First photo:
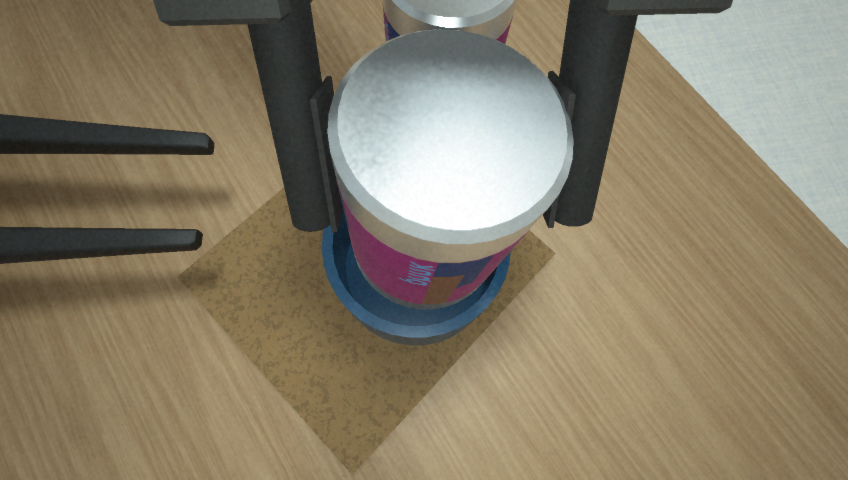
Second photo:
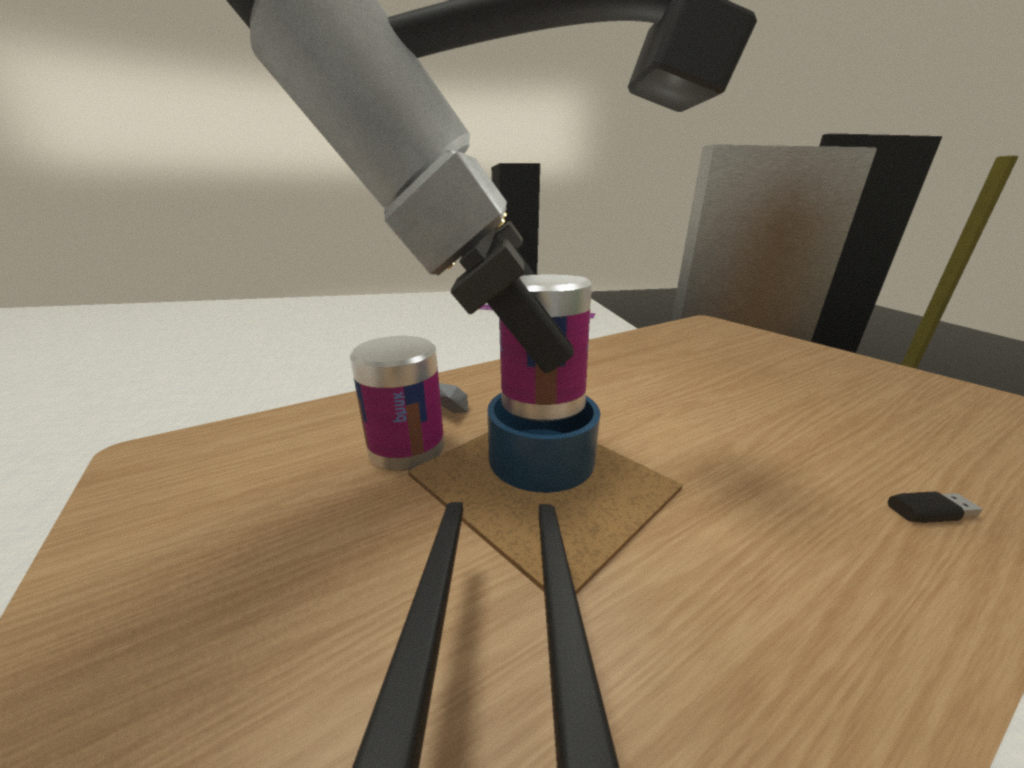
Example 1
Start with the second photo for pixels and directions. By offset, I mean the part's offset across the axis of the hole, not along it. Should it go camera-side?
Yes.

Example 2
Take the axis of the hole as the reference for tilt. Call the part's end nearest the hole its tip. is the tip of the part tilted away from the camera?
no

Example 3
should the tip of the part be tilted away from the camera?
yes

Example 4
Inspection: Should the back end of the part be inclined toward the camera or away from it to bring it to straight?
The back end should be inclined 3° toward the camera.

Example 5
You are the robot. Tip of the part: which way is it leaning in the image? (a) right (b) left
a
